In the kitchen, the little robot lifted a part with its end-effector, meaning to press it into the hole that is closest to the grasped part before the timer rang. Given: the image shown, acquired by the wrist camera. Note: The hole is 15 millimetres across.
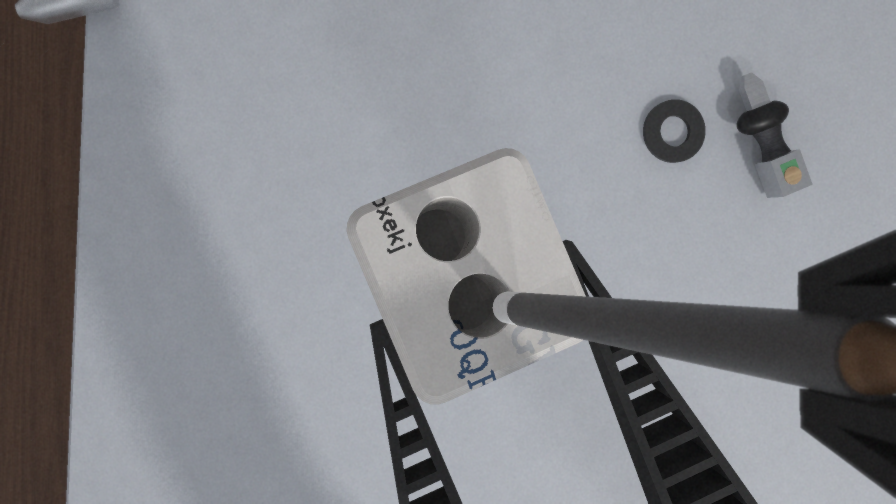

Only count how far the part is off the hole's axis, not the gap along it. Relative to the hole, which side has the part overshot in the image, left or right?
Right
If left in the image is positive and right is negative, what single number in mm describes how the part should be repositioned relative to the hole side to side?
+6.2 mm
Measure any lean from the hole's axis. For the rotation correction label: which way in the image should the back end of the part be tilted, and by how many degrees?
Left, 6°
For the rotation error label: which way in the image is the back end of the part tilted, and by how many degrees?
Right, 6°
